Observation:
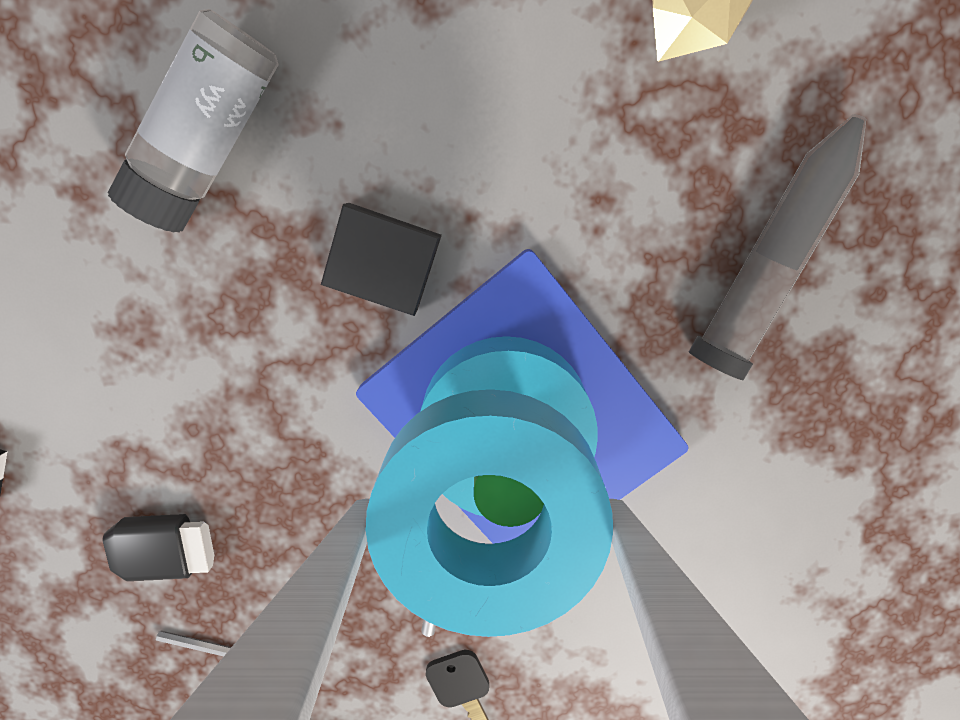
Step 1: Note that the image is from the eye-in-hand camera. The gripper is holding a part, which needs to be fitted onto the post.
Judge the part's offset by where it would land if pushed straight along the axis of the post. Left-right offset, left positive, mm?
6.0 mm

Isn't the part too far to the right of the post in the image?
No

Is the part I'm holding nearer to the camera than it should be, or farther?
It's nearer than it should be.

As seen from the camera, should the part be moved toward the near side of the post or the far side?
far

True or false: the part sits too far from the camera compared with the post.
False
